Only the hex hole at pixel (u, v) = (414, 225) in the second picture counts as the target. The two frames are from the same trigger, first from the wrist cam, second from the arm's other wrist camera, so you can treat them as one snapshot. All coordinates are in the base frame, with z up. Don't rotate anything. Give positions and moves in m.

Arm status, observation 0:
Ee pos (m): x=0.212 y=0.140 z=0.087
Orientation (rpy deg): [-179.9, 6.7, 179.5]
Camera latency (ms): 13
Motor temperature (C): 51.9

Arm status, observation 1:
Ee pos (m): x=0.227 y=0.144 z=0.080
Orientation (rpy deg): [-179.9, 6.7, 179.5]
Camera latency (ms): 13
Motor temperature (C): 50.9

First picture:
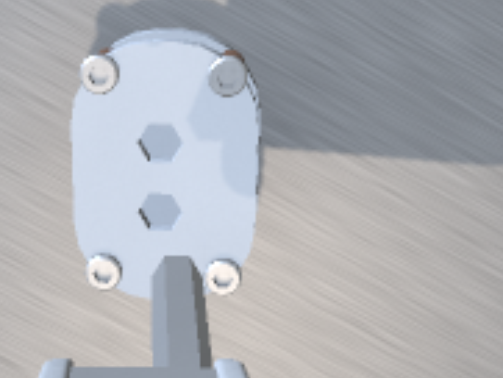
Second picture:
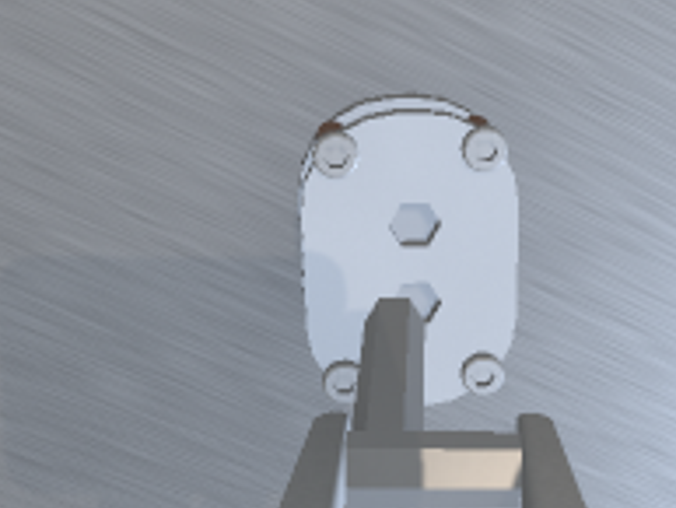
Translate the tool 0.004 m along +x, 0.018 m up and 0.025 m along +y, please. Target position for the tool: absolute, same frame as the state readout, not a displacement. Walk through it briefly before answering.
Now at x=0.227 y=0.144 z=0.080
Move by x=0.004 y=0.025 z=0.018
x: 0.227 + 0.004 = 0.231
y: 0.144 + 0.025 = 0.169
z: 0.080 + 0.018 = 0.098
Answer: x=0.231 y=0.169 z=0.098
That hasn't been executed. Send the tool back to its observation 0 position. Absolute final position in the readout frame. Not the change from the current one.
x=0.212 y=0.140 z=0.087
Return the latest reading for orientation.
[-179.9, 6.7, 179.5]
